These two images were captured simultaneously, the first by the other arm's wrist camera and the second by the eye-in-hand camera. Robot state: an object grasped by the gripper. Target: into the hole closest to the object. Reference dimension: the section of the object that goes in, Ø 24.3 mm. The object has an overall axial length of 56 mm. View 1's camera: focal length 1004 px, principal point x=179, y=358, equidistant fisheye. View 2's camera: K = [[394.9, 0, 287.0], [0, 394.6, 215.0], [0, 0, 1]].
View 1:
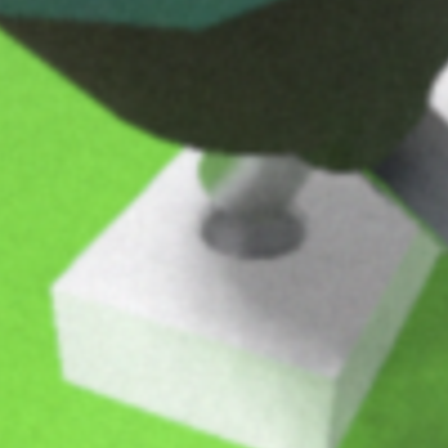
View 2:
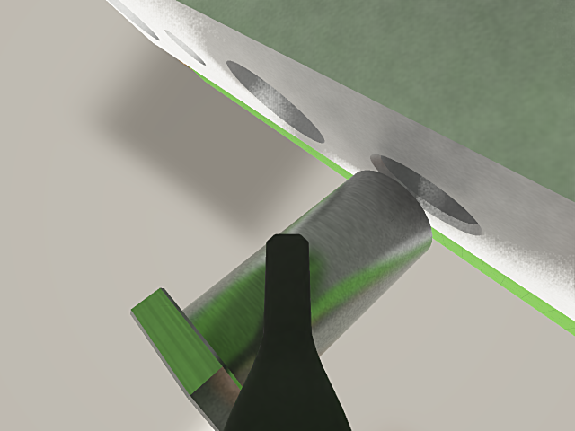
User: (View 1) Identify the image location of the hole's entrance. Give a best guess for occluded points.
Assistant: x=253, y=224
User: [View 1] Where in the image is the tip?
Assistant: x=243, y=182
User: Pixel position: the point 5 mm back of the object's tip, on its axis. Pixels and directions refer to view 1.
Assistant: x=252, y=169
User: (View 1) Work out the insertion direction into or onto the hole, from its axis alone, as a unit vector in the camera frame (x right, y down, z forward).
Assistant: [0.02, 0.73, 0.68]
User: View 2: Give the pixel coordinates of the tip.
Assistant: x=387, y=214
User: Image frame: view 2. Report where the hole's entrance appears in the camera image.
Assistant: x=422, y=195
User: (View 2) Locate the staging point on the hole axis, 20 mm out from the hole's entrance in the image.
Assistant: x=364, y=267
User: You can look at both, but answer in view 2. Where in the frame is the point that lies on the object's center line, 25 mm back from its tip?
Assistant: x=310, y=281
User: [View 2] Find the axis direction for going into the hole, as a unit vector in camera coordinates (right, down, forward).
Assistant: [0.62, -0.79, -0.05]
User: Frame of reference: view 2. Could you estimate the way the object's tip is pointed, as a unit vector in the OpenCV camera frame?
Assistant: [0.74, -0.57, 0.36]
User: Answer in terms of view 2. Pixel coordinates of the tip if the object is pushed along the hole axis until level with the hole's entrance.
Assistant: x=406, y=190
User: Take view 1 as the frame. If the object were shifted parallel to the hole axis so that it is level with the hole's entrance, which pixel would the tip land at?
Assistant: x=242, y=207
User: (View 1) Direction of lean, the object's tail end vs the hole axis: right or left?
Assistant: right
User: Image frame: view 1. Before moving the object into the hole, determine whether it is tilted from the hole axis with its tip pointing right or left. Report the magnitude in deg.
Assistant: 24.4 degrees left
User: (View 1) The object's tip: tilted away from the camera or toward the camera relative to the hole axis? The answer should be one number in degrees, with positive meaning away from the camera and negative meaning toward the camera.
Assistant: 12.9
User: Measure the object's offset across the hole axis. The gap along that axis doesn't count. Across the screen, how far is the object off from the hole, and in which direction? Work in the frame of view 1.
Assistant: 3 mm to the left
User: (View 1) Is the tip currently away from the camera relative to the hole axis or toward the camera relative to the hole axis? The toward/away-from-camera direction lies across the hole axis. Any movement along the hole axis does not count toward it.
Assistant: away
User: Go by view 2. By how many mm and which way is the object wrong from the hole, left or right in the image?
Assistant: 3 mm left
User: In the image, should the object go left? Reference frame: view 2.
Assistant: No
